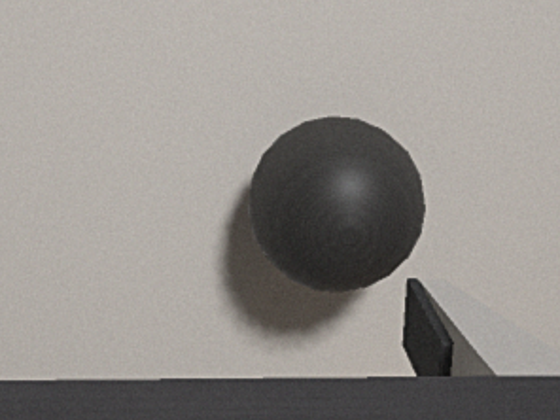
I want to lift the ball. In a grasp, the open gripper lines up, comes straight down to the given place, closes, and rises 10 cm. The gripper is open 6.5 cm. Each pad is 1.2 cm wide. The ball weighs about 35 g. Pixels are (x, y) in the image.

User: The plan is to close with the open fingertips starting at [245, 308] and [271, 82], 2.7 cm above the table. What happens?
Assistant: It slips out as the fingers close.
